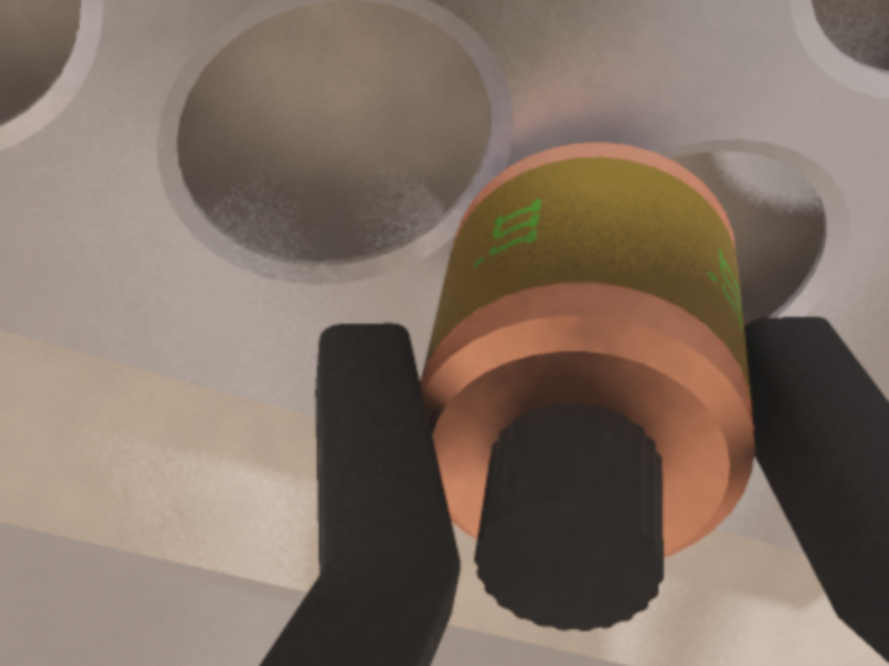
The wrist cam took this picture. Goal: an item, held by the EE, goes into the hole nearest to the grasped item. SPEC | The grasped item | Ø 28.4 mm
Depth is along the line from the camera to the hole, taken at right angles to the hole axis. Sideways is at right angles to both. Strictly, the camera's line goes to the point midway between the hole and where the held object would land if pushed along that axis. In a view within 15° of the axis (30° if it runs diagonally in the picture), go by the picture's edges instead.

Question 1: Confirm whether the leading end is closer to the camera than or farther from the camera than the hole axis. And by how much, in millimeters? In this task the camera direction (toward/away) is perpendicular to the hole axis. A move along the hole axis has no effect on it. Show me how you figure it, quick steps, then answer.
Leading end at (589, 257), hole at (680, 274)
Gap along the axis ≈ 4.0 mm
Pushed straight in, it lands at (580, 233)
Its miss has a component of 74.3 px closer to the camera
Scale that way ≈ 6.54 px/mm
Offset = 74.3 / 6.54 = 11.4 mm
So: 11.4 mm closer

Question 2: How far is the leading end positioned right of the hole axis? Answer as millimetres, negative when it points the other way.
-8.0

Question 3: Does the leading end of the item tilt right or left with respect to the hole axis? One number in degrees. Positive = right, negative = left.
11

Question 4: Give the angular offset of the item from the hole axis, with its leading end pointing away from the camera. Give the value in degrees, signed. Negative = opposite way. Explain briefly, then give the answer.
Leading end at (589, 257)
30 mm back along its center line: (576, 436)
If it were straight, that would be at (667, 476)
The difference has a component of 53.5 px closer to the camera
At about 7.02 px/mm, that's 53.5 / 7.02 = 7.6 mm
Its back end leans asin(7.6 / 30) = 15° that way, so its leading end points farther from the camera
So: 15
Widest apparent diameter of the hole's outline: 305 px
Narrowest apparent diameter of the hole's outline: 199 px
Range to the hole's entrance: 14.6 cm
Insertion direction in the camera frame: [-0.03, -0.74, 0.67]
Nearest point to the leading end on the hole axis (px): (690, 298)
